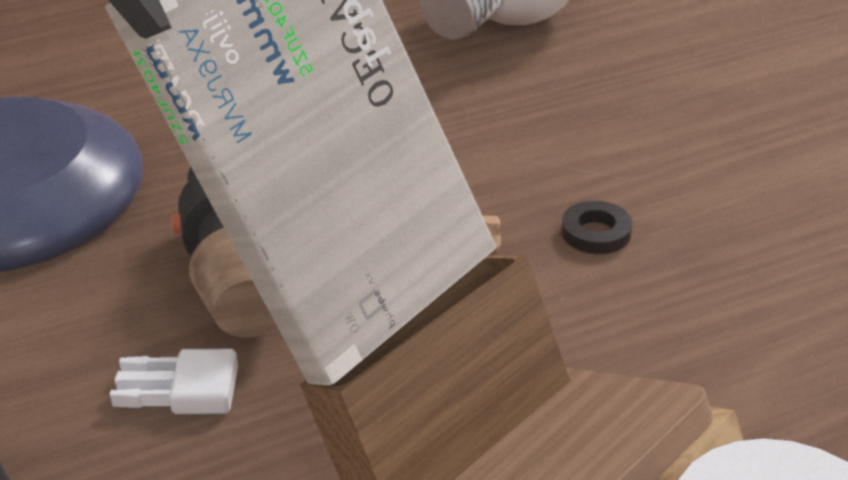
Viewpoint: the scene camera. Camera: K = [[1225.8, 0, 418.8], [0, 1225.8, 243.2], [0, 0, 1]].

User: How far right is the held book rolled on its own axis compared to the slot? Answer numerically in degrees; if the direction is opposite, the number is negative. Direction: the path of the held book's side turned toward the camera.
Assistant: 0
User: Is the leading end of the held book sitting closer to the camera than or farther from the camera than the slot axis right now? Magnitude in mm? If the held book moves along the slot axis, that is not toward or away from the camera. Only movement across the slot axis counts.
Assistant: closer, 5 mm
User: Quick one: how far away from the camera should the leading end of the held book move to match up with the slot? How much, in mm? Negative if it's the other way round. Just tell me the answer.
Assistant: 5
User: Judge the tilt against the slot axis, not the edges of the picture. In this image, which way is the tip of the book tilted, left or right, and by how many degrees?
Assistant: Right, 5 degrees
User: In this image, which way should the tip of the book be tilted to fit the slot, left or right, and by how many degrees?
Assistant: Left, 5 degrees
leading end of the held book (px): (406, 311)
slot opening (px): (418, 317)
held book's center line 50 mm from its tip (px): (316, 132)
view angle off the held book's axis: 70 deg
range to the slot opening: 31.0 cm
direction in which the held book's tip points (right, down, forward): [0.42, 0.86, 0.30]
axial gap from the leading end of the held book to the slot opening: 4 mm
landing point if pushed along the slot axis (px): (412, 327)
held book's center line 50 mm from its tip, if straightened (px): (334, 125)
